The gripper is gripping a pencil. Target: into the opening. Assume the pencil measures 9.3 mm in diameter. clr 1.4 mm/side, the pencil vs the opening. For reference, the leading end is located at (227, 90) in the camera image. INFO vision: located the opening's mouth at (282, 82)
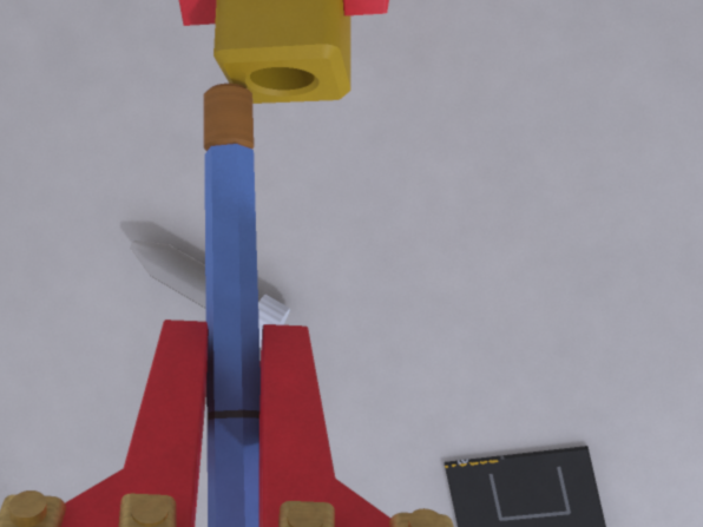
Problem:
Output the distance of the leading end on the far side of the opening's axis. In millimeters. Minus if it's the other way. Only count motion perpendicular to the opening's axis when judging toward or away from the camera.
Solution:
2.0
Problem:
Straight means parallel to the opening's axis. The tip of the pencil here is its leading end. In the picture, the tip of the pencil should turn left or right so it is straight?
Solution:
right
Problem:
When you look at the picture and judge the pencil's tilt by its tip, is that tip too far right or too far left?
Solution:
The tip is too far left.
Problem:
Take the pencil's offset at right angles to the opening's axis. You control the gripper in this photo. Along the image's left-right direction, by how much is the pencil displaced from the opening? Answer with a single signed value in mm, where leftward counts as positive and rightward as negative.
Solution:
+10.1 mm
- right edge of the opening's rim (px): (314, 83)
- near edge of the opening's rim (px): (283, 69)
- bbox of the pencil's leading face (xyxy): [208, 83, 247, 98]
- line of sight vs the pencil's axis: 67°
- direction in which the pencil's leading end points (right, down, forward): [-0.02, -0.93, 0.37]
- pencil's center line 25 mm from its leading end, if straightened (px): (221, 220)
